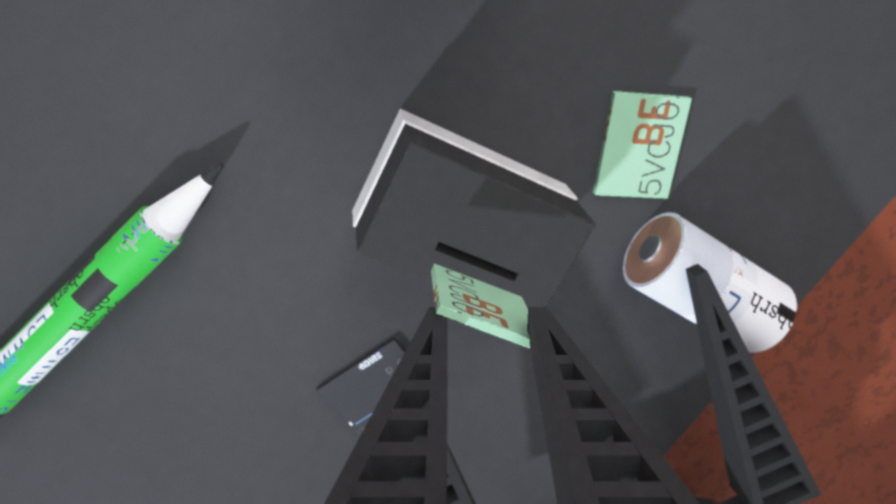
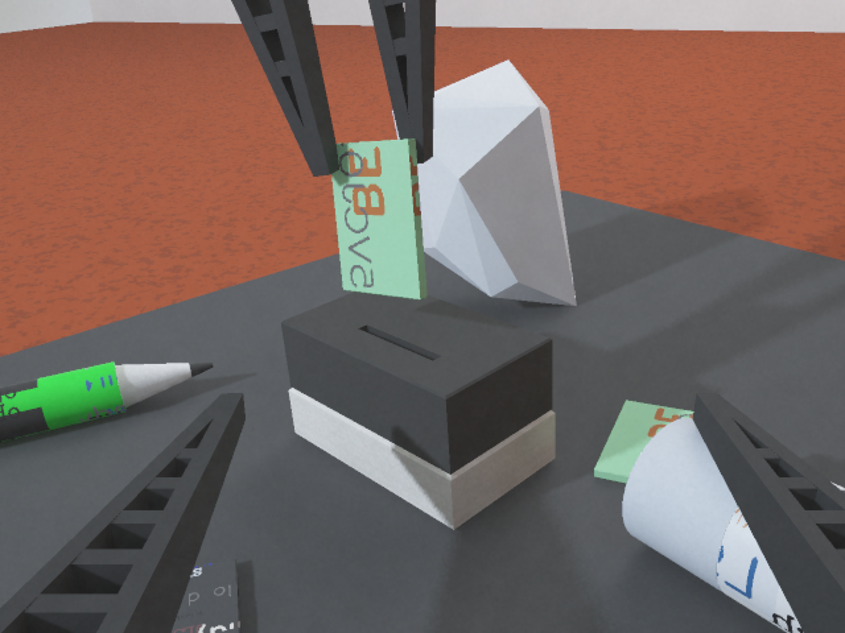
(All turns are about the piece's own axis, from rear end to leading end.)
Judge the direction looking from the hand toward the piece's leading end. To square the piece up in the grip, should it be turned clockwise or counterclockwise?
counterclockwise
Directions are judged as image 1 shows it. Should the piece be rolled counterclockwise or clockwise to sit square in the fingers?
counterclockwise
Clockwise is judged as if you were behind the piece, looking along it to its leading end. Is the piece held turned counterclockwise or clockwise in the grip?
clockwise
